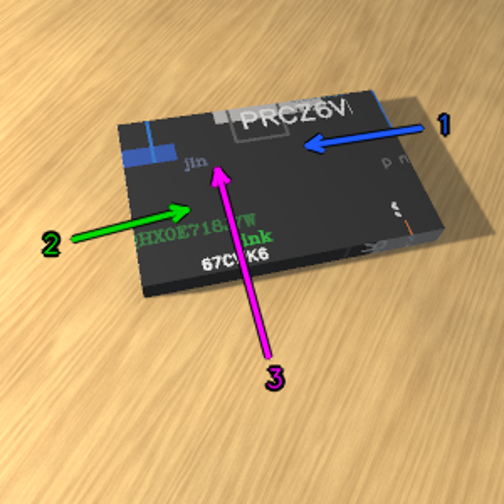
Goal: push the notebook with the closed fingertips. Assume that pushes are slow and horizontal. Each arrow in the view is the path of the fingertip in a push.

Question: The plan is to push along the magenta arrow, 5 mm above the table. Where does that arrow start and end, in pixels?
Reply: From (268, 356) to (217, 170)

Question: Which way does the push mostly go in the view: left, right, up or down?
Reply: up

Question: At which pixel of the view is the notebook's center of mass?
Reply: (272, 181)

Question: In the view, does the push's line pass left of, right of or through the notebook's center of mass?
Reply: Left of it

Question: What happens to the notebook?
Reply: It slides, and turns clockwise by about 35° (seen from above).
